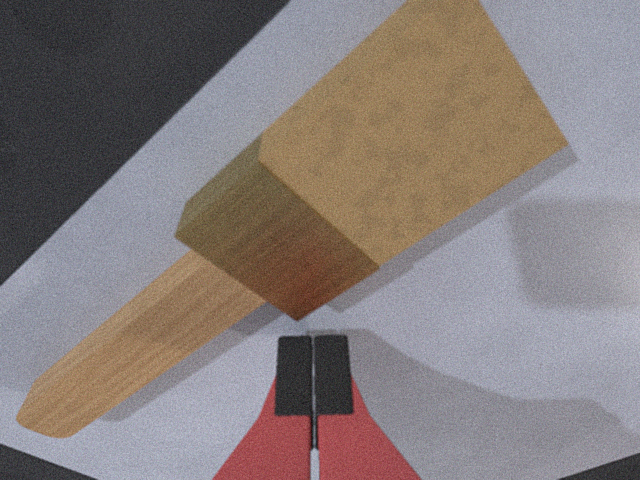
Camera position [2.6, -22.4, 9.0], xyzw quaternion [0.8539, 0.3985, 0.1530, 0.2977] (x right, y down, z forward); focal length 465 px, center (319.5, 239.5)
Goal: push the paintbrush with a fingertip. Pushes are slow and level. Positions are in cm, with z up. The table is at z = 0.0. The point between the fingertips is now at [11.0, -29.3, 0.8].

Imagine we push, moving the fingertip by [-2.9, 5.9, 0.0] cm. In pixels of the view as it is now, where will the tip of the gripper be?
[445, 169]

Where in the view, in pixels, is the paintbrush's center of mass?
[243, 263]

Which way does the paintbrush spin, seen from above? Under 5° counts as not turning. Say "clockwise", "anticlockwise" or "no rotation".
anticlockwise

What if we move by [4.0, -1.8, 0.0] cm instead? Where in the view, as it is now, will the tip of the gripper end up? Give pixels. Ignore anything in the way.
[347, 431]
